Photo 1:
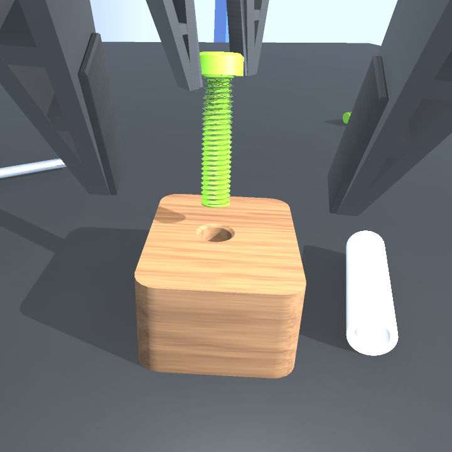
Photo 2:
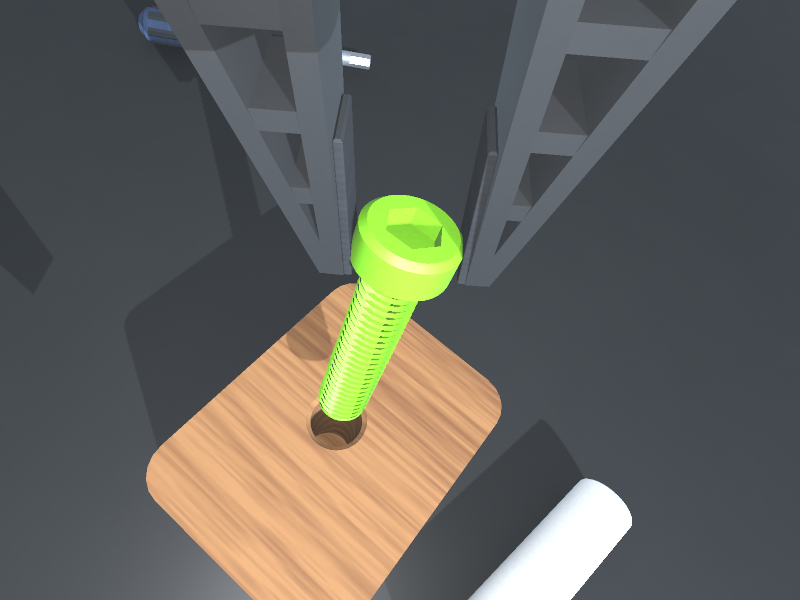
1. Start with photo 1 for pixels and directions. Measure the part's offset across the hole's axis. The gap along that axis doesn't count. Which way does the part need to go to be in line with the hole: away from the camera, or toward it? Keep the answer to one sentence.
It needs to go toward the camera.
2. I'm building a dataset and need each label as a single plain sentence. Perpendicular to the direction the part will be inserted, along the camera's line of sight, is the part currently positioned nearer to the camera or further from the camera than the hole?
It is positioned further from the camera.
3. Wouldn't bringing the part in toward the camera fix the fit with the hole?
Yes
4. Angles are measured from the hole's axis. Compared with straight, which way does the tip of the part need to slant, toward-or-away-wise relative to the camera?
Away from the camera
